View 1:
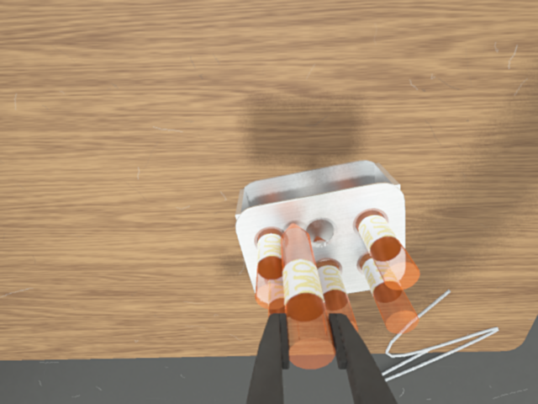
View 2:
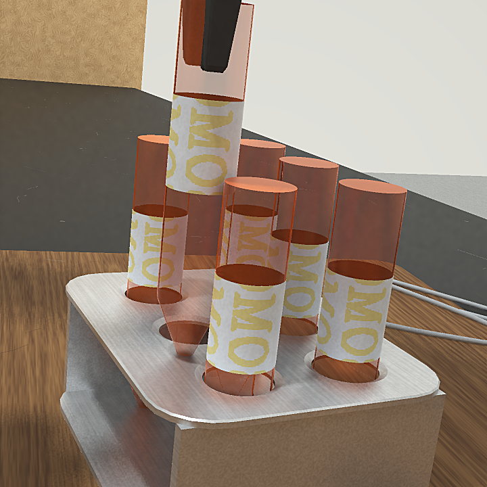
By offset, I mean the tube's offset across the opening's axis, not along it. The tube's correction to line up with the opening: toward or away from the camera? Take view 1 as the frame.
Away
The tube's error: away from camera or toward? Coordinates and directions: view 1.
Toward the camera.
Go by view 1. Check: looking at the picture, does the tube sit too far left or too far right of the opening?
Too far left
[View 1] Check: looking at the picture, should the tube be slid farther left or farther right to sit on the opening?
Farther right
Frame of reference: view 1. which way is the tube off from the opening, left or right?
left
